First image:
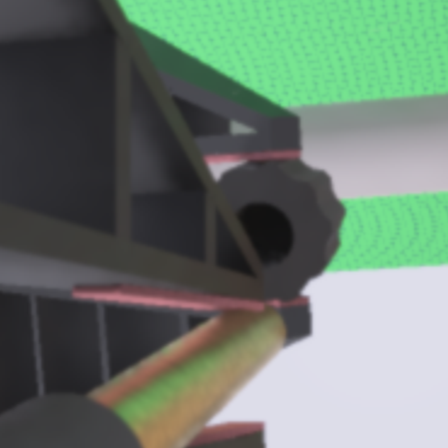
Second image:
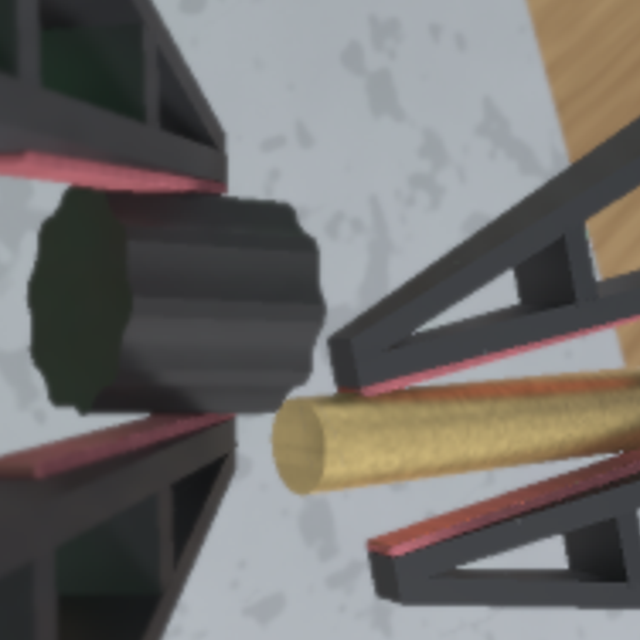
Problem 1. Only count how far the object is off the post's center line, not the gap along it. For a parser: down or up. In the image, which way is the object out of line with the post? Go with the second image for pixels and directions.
up

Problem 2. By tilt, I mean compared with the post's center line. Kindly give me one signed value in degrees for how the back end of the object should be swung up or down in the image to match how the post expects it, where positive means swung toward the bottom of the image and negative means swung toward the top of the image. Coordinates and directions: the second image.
+4°

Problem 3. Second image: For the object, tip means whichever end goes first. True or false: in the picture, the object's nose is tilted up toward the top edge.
False

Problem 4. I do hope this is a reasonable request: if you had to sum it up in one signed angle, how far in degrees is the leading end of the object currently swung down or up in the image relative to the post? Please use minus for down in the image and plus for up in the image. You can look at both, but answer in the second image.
-4°
